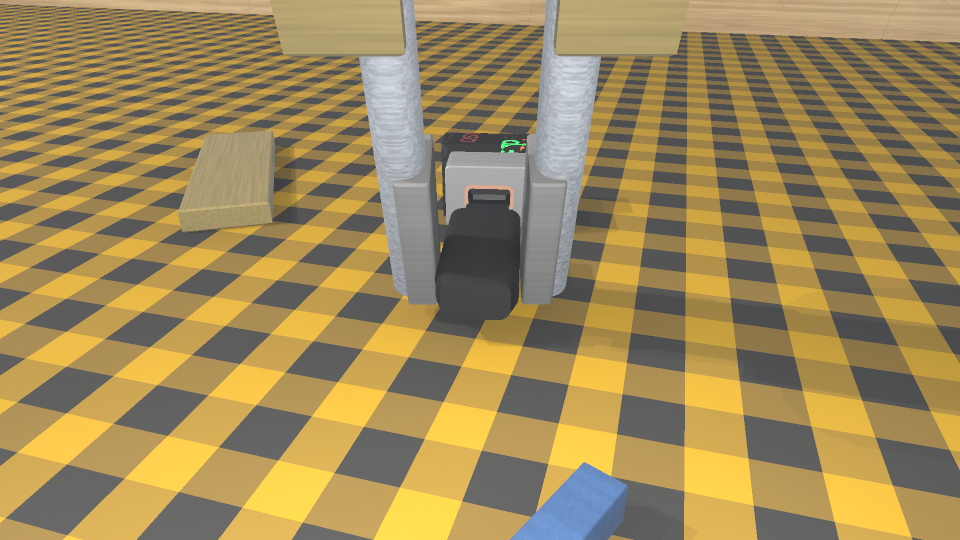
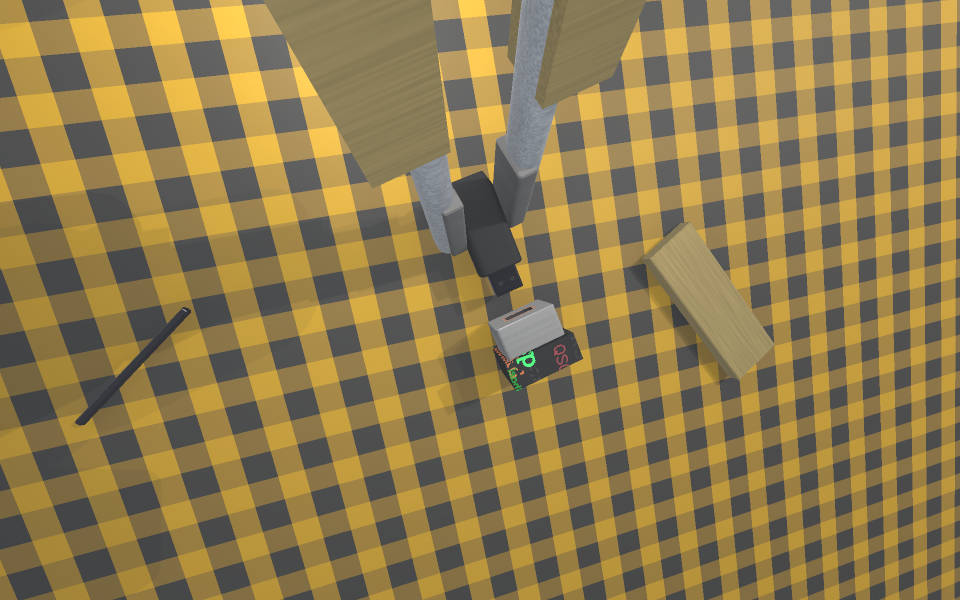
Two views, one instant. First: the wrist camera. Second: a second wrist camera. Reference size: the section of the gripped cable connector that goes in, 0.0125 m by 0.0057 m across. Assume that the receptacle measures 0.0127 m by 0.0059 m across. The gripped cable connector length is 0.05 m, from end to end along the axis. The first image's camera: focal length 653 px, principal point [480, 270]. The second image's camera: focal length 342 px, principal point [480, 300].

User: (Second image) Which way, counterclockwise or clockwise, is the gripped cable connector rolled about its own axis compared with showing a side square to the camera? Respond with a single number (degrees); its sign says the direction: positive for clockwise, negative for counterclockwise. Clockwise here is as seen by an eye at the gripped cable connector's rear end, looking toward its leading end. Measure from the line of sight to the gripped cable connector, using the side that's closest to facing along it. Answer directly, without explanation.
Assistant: -12
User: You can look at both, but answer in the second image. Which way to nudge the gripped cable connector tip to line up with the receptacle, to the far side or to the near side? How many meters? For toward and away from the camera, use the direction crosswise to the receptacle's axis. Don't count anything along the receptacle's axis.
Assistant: 0.0001 m to the near side
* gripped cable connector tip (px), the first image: [487, 212]
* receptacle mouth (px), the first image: [489, 198]
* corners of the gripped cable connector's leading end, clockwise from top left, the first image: [465, 202], [509, 203], [508, 222], [466, 220]
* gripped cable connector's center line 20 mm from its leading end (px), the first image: [483, 242]
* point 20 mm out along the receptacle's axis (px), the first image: [485, 225]
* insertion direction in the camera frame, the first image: [0.06, -0.47, 0.88]
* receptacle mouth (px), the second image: [518, 313]
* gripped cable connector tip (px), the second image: [509, 290]
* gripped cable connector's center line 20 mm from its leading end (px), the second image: [491, 247]
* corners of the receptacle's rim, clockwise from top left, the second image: [503, 318], [529, 306], [533, 308], [507, 320]
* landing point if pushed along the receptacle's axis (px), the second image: [518, 313]
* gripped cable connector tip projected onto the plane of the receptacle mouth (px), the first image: [489, 198]
